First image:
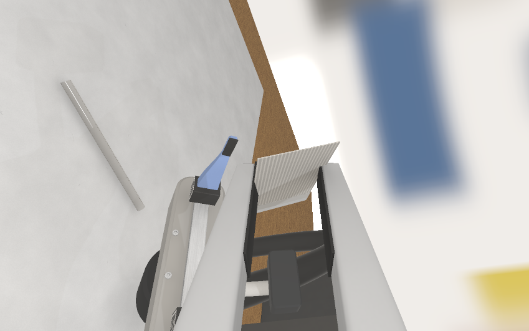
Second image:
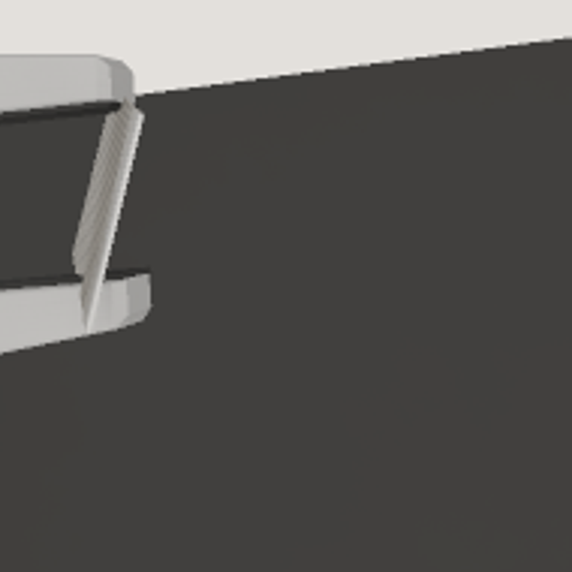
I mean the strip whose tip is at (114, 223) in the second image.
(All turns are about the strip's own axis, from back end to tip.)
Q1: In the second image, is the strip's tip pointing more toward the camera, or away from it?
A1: Toward

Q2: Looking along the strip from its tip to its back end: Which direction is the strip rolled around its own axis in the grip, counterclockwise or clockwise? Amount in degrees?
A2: 18° clockwise

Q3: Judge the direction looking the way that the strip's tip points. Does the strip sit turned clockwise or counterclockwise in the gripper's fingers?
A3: Counterclockwise

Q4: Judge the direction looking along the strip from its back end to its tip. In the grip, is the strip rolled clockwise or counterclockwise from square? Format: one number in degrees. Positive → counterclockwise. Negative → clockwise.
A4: 18

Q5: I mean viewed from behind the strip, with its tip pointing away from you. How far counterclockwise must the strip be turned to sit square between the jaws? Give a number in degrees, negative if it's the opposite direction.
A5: -18
